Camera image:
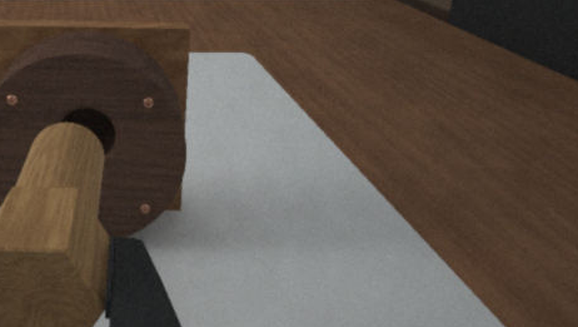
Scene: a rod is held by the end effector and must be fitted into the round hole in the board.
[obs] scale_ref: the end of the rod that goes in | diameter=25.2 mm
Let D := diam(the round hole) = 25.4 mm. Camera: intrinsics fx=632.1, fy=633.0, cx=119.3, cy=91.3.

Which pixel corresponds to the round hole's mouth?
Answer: [86, 136]

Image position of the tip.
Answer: [67, 157]

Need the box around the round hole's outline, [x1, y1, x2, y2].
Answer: [57, 110, 115, 162]

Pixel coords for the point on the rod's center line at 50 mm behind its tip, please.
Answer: [47, 234]

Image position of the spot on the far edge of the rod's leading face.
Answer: [60, 189]

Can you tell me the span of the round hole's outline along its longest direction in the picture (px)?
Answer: 58 px

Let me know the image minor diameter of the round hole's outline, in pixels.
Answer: 53 px

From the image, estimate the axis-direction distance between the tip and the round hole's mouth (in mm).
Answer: 58.7 mm

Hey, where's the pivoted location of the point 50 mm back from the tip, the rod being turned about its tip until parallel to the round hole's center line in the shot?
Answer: [47, 241]

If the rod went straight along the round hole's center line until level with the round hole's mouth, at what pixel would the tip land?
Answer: [81, 95]

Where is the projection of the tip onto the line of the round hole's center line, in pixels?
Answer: [73, 206]

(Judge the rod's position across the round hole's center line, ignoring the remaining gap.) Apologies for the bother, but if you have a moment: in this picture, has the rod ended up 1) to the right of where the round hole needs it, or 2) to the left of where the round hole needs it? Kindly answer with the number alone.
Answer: 2

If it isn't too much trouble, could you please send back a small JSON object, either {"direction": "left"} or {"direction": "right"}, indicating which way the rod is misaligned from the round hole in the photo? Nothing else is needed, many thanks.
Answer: {"direction": "left"}

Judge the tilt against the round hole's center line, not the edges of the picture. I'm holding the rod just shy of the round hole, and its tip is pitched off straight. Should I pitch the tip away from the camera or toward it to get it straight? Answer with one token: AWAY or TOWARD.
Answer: TOWARD

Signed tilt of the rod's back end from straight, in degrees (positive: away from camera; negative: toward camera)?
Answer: -2°

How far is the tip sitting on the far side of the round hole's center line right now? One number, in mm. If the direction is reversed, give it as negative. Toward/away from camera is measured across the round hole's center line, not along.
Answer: -18.5

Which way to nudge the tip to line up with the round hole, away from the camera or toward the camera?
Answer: away
